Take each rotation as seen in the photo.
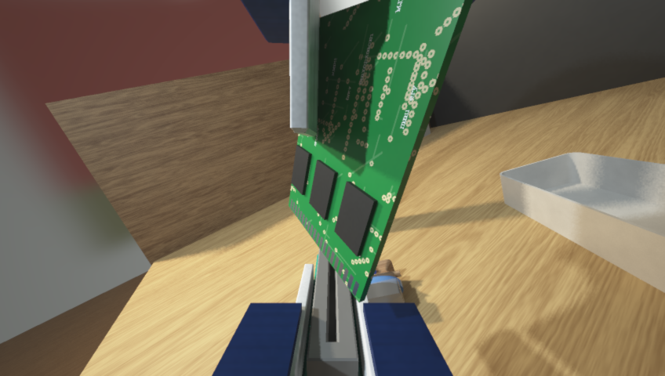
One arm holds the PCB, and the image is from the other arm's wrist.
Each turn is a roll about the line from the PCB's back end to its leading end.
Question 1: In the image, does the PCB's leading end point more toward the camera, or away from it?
Away
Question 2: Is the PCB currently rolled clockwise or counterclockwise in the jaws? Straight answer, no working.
Counterclockwise
